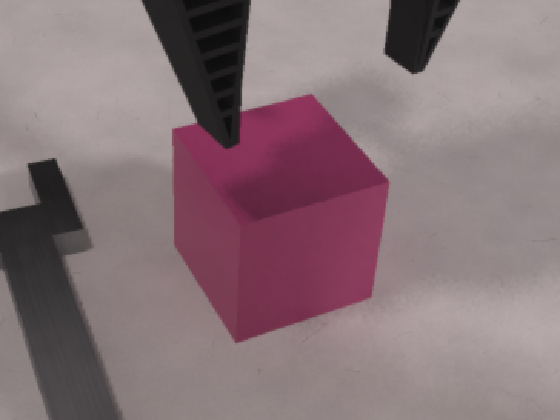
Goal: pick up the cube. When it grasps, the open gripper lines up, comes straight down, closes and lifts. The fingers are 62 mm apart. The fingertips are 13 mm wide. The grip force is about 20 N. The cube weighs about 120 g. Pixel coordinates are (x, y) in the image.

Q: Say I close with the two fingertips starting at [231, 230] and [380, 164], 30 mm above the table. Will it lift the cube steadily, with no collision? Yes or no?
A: No
